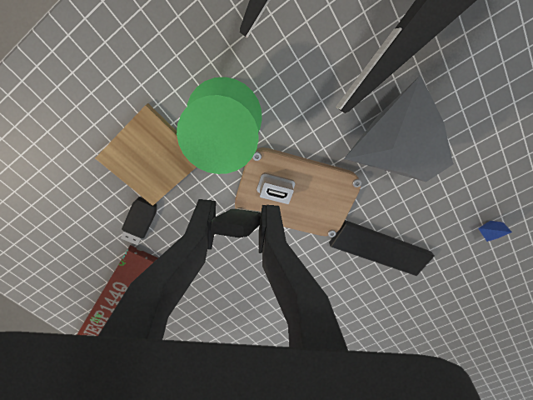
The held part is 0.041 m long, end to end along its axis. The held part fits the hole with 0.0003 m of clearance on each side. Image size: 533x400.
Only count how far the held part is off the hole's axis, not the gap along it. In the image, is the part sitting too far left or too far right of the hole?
Left
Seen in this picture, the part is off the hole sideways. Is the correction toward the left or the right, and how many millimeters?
Toward the right, 17 mm
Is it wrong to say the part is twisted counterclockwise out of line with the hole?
No
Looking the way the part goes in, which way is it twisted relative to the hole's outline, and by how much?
Counterclockwise, 12.8°
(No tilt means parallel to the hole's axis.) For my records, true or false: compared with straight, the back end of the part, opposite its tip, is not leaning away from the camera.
True
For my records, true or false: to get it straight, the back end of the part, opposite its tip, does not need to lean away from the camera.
False
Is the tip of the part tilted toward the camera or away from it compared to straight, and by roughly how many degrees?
Away from the camera, 23.5°
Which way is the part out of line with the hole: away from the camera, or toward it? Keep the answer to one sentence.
It is out of line toward the camera.
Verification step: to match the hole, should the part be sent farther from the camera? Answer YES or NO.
YES
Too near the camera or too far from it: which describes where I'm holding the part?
Too near the camera.
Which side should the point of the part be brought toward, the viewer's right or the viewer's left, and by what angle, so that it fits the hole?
The viewer's left, 11.0°
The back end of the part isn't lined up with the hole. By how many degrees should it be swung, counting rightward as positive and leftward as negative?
+11.0°
